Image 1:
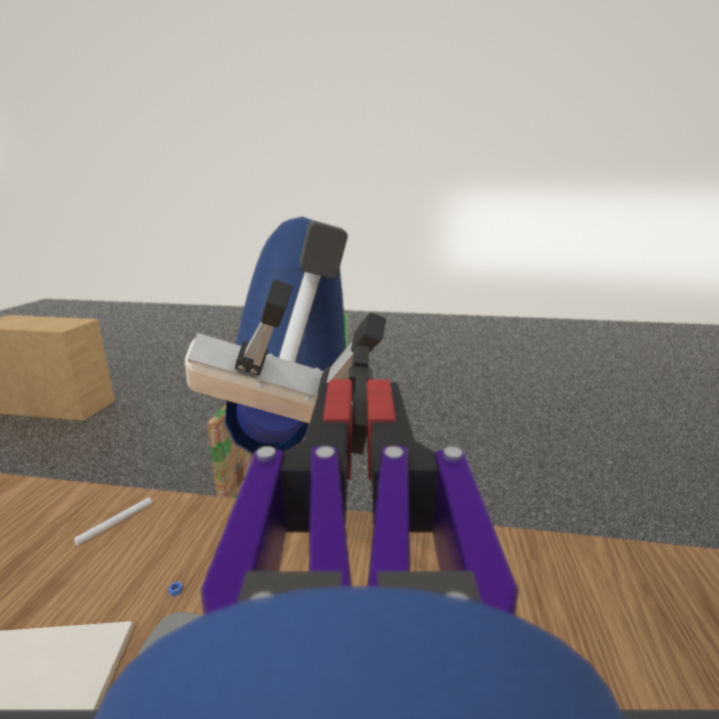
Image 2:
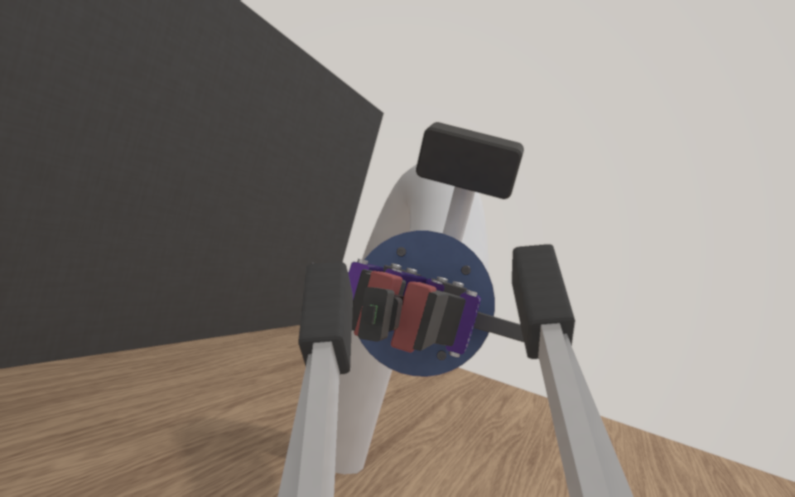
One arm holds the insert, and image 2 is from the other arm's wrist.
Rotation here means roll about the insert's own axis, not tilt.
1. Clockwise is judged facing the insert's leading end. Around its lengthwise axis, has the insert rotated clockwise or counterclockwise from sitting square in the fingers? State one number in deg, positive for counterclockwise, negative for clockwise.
7
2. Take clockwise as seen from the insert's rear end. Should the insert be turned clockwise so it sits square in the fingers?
No
